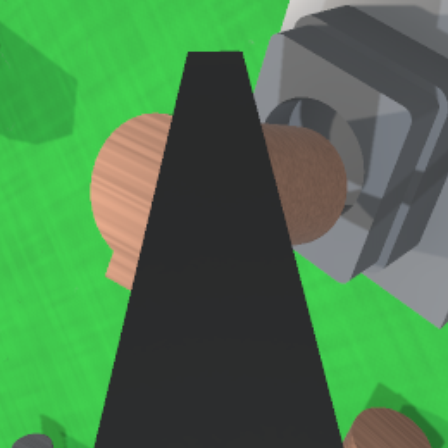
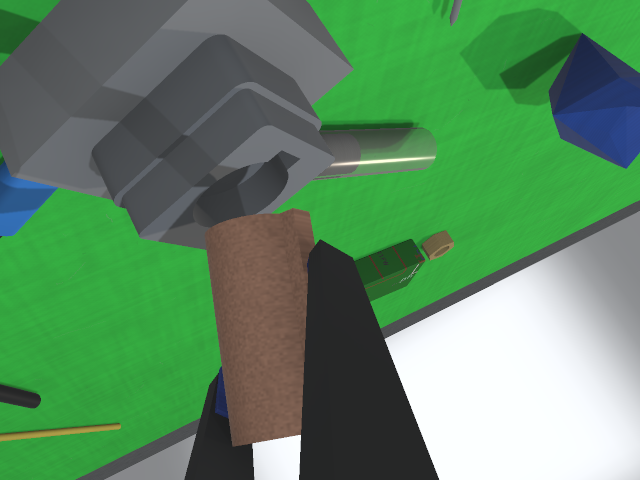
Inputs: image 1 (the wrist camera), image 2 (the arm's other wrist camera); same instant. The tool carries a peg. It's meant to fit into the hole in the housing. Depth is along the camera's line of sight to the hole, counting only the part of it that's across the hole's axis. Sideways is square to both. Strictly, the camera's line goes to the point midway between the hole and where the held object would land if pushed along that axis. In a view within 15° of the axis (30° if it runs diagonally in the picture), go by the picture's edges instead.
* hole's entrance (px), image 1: [309, 159]
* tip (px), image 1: [292, 184]
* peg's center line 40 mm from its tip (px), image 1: [183, 188]
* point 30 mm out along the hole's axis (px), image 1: [215, 203]
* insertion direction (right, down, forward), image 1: [0.60, -0.19, 0.77]
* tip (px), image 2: [252, 229]
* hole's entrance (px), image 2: [241, 196]
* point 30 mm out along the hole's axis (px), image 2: [296, 296]
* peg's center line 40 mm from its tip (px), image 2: [278, 398]
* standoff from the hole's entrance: 11 mm
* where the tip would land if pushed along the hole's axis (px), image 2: [232, 193]
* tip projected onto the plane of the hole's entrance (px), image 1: [324, 169]
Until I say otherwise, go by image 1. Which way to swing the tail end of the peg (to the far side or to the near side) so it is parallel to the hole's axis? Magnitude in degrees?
far side, 17.4 degrees
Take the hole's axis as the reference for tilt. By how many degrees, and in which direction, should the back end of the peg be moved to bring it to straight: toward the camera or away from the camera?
17.4°, away from the camera
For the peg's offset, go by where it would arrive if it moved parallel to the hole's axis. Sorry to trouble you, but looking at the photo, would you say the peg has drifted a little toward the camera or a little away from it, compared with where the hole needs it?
toward
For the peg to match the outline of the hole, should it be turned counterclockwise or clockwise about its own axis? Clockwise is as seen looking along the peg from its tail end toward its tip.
clockwise
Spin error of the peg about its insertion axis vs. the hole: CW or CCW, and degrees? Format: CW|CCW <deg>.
CCW 8.9
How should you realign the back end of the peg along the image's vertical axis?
Tilt it down
